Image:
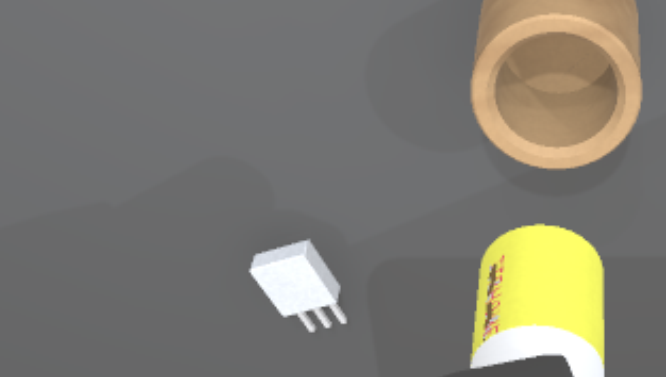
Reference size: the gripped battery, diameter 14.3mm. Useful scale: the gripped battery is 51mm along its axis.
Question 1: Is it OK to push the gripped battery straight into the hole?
Yes. It's lined up and straight, so push it straight in.
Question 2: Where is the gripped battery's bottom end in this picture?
[541, 272]
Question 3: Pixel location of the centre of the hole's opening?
[555, 98]
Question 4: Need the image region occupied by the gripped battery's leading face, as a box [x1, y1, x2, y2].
[481, 222, 603, 316]
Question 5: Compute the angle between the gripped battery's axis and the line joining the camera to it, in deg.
41
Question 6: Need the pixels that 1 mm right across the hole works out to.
7.3
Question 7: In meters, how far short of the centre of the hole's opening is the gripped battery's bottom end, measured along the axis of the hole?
0.0352 m
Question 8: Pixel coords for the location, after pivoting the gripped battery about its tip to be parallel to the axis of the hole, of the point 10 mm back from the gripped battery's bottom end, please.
[538, 332]
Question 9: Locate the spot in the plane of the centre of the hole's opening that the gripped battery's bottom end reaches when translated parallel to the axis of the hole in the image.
[550, 100]
